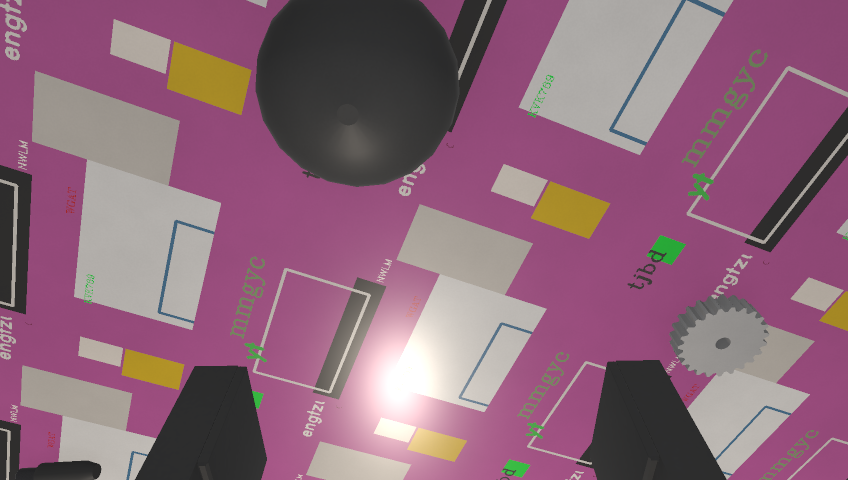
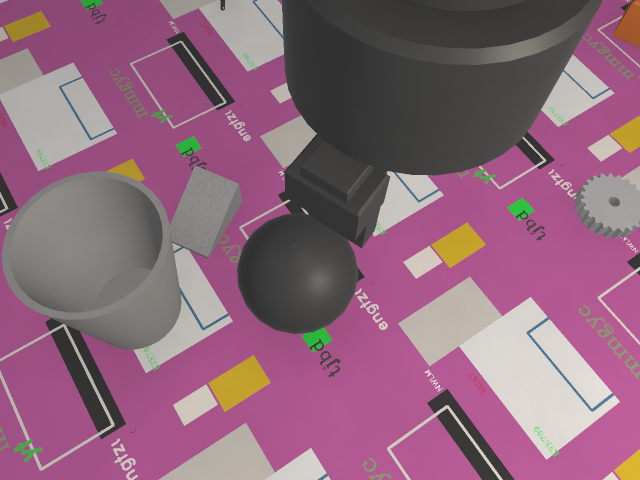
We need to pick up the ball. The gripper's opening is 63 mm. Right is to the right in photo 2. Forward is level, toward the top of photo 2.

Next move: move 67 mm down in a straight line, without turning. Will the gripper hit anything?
No.
